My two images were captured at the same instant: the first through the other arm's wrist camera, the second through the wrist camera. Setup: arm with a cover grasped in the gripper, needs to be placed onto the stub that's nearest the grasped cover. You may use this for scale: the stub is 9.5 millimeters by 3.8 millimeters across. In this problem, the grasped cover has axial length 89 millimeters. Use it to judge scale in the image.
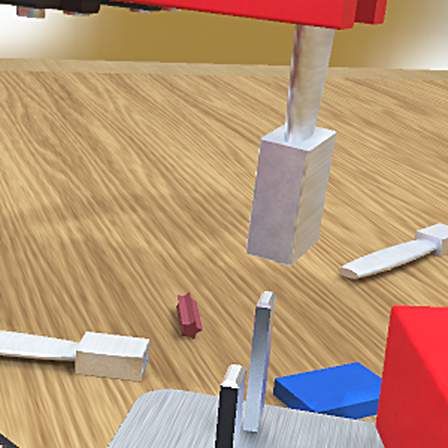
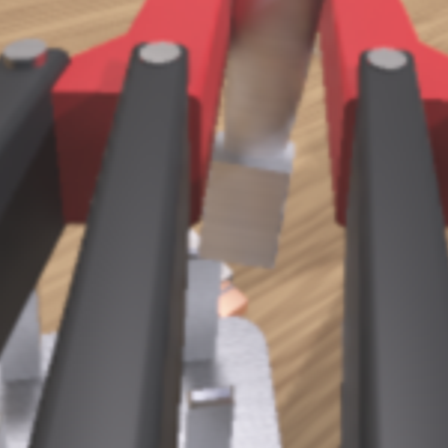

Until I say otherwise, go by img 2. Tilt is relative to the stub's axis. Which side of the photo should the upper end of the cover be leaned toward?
The left.

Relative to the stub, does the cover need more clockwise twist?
No.

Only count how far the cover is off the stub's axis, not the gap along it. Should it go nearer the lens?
Yes

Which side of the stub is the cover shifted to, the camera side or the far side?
The far side, 8 mm.

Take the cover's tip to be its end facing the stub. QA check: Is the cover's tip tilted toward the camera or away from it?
The tip is tilted 3° toward the camera.

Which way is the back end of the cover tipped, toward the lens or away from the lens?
Away from the lens

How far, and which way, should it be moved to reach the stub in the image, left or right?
3 mm left

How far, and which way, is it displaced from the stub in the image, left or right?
3 mm right
